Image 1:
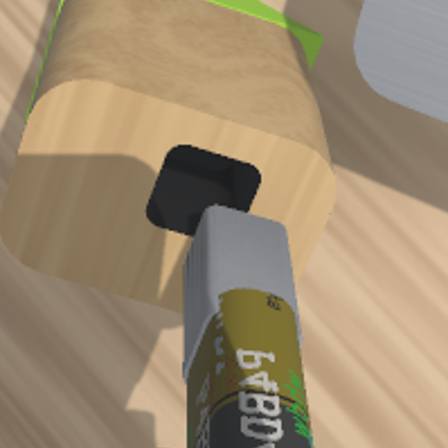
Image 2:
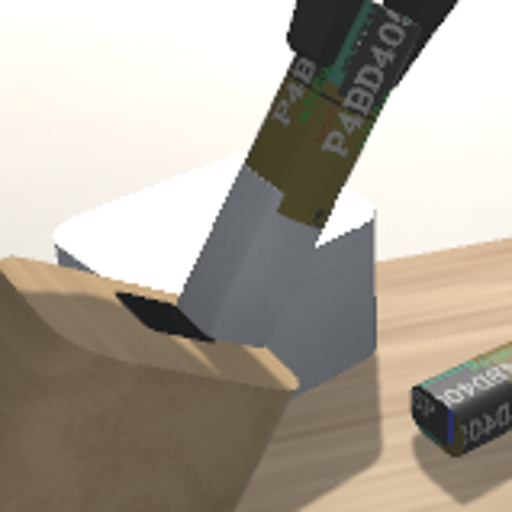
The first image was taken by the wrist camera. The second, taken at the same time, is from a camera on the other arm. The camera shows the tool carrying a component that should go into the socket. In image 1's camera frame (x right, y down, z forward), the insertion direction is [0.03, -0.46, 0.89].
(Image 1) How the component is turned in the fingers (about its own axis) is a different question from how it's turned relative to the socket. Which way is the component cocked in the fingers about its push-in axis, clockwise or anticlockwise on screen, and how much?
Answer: clockwise, 15°

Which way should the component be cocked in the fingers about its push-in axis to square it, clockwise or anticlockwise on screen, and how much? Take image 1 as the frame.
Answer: anticlockwise, 15°

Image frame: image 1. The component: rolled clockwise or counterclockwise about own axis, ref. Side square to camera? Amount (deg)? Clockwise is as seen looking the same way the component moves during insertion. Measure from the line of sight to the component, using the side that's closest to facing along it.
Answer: clockwise, 22 degrees

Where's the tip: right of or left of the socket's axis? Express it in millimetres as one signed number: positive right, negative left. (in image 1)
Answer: +4.1

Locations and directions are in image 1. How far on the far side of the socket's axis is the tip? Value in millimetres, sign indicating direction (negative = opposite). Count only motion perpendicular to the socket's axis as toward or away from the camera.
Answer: +7.1

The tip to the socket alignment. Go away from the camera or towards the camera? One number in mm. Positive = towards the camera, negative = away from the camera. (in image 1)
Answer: +7.1
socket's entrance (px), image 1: (202,195)
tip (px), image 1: (234,246)
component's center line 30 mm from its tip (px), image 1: (244,389)
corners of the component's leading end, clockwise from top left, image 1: (208,202), (287,224), (259,289), (183,268)
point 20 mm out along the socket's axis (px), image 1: (204,278)
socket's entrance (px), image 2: (165,317)
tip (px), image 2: (220,326)
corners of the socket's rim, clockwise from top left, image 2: (108,288), (180,305), (221,345), (148,330)
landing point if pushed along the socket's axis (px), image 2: (214,339)
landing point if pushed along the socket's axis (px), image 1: (234,237)
